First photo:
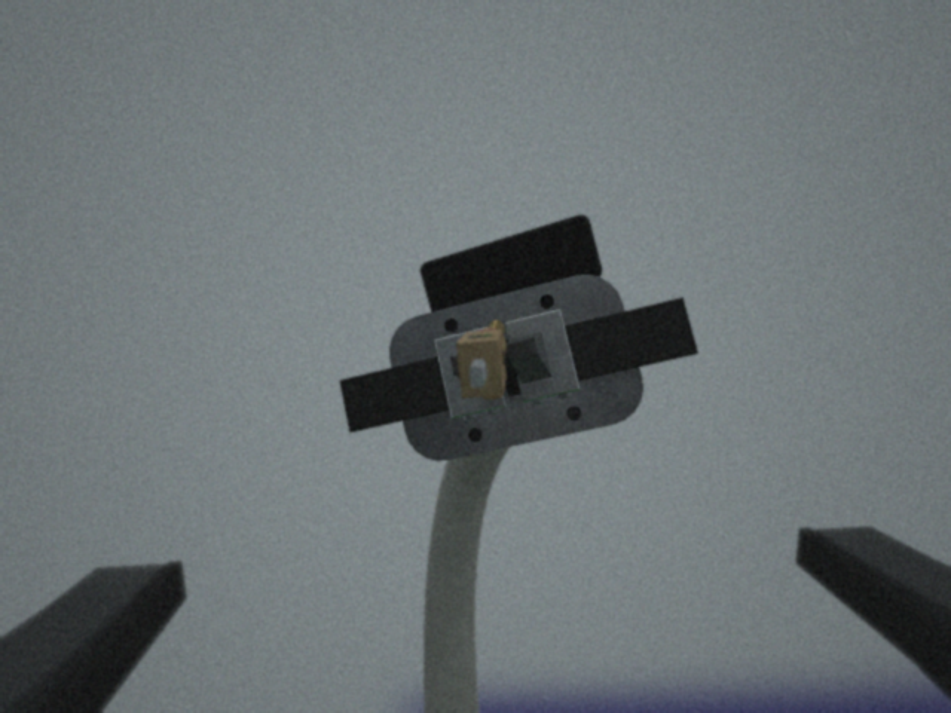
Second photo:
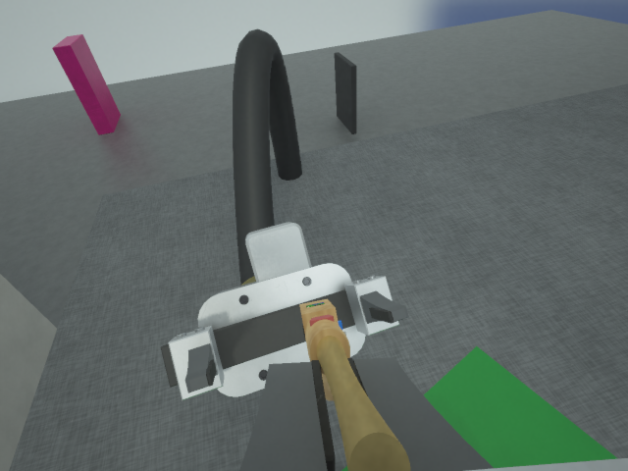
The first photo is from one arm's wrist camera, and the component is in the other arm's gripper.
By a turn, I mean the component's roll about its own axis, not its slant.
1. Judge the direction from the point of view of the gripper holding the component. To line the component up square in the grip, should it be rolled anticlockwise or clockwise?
clockwise

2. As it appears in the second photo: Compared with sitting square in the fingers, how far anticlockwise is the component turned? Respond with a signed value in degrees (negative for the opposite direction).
9

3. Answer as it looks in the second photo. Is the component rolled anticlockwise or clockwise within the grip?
anticlockwise

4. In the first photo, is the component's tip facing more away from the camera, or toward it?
toward
